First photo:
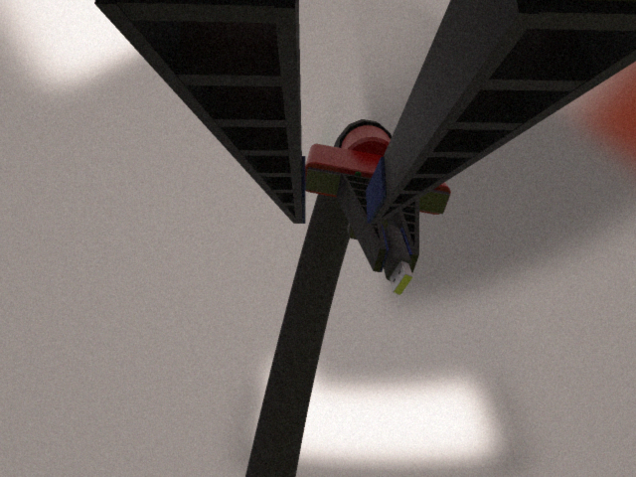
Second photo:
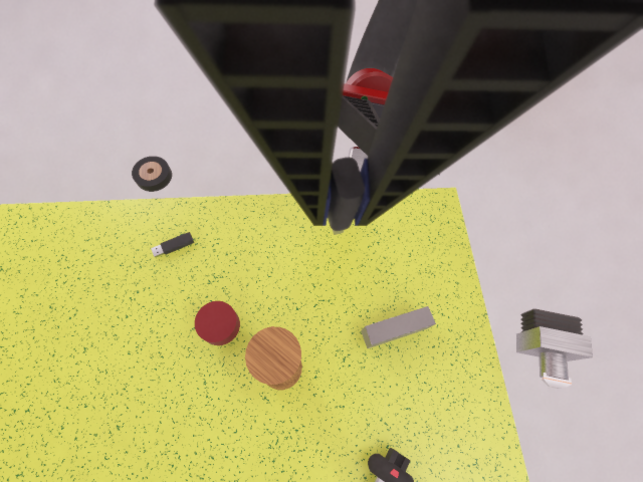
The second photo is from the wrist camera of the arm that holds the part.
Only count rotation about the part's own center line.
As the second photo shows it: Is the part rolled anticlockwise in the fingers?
Yes
